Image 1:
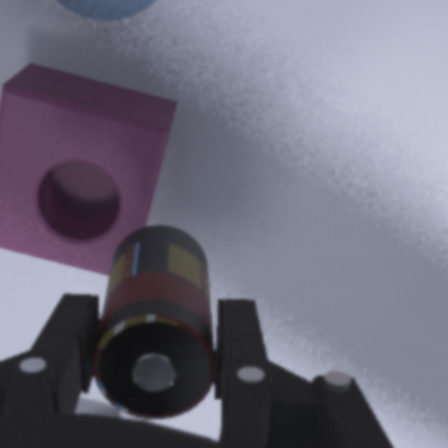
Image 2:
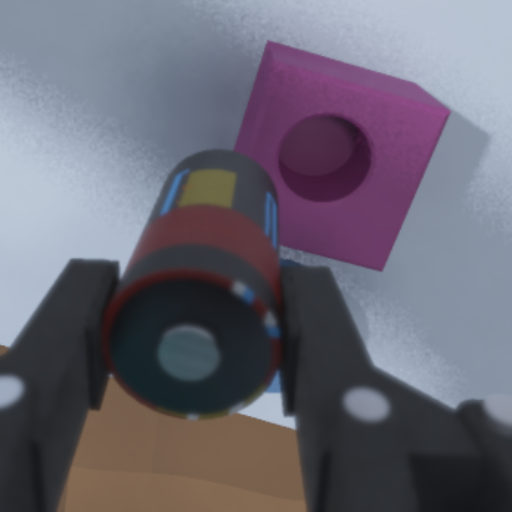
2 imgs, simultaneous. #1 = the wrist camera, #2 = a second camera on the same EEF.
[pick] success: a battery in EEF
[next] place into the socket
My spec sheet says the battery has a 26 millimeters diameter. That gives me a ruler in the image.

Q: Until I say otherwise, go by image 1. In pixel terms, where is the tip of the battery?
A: (159, 269)

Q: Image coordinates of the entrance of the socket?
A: (77, 202)

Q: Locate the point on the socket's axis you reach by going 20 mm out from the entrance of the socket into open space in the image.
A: (65, 226)

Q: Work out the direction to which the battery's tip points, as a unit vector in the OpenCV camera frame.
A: [0.03, -0.46, 0.89]

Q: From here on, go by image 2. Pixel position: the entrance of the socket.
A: (325, 161)

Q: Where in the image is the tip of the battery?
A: (219, 204)

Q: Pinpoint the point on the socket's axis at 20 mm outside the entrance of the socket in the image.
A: (336, 188)

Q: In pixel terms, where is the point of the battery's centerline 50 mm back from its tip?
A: (189, 349)

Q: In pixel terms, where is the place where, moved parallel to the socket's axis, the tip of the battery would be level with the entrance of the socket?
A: (222, 146)

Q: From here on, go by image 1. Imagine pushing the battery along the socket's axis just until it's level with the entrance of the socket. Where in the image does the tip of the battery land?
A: (170, 215)

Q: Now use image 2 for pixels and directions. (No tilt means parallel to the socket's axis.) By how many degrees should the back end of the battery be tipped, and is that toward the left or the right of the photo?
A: 4°, toward the right.

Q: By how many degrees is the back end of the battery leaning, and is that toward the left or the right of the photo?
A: 4°, toward the left.

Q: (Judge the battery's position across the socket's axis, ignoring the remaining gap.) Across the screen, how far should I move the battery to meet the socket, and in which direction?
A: 27.7 mm to the right

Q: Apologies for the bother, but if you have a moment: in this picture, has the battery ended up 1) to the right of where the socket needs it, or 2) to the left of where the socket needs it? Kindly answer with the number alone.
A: 2

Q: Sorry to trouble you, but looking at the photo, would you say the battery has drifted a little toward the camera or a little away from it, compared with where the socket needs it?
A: toward

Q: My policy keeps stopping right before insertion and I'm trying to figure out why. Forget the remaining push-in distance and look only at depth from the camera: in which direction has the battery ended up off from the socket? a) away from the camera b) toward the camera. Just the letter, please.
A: b
